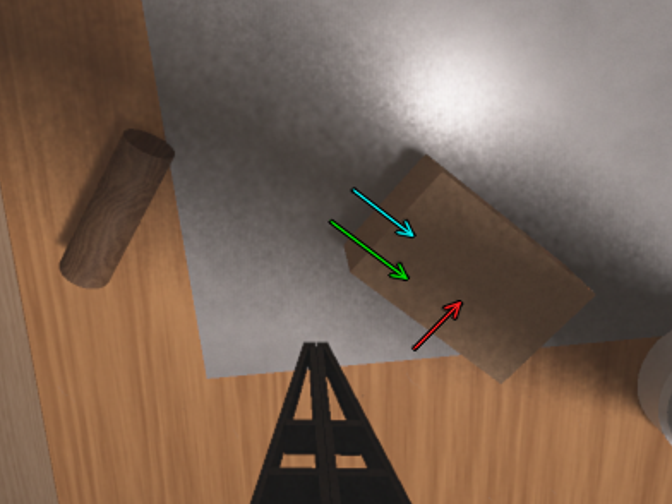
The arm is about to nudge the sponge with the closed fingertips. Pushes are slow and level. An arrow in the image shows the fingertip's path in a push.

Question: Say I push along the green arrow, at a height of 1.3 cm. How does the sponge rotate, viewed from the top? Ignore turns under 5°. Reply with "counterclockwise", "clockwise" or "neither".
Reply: counterclockwise

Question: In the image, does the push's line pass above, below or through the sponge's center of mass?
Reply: Below it

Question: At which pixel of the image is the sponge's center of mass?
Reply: (463, 268)

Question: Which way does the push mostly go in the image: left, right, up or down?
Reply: right

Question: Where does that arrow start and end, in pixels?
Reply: From (331, 221) to (406, 278)
